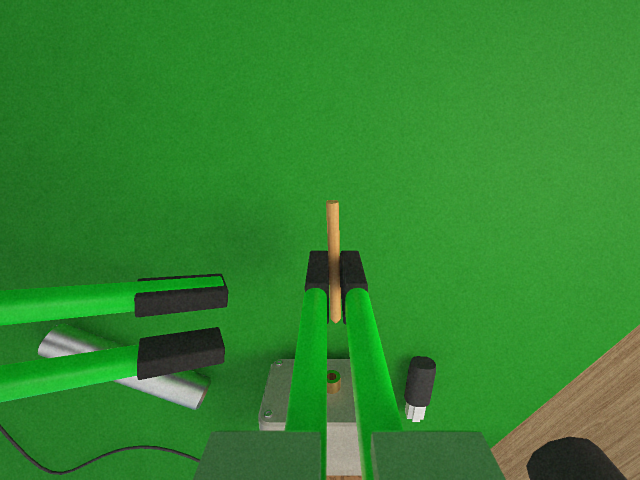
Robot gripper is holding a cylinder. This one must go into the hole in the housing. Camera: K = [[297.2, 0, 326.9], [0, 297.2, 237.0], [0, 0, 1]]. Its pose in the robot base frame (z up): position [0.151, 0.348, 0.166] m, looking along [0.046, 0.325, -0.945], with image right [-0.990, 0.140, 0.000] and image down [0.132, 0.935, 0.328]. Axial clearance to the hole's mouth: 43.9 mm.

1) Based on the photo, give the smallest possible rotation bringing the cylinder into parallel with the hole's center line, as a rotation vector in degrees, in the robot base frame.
[6, -1, -2]
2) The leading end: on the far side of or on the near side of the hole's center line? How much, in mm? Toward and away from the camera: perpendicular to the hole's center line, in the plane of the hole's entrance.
11 mm to the near side
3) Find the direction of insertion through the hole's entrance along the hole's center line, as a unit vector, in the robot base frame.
[0.14, 0.99, 0.00]
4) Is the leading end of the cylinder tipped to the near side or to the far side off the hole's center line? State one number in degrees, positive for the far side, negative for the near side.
6
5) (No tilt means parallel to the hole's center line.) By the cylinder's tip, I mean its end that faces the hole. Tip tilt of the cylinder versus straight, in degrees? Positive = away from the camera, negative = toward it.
+6°
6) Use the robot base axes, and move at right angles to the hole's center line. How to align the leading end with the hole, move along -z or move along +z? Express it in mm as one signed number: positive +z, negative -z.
-11
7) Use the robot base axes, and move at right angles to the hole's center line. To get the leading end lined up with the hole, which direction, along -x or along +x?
+x
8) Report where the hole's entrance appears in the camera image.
(331, 376)
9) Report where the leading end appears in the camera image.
(335, 322)
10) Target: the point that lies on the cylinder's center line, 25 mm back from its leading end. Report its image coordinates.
(334, 279)
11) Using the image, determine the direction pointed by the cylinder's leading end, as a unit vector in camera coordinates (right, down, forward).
[0.04, 0.90, 0.43]
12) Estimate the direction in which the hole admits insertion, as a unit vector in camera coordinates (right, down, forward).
[0.00, 0.94, 0.33]
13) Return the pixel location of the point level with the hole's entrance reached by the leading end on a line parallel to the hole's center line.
(335, 391)
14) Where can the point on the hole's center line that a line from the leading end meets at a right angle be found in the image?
(332, 310)
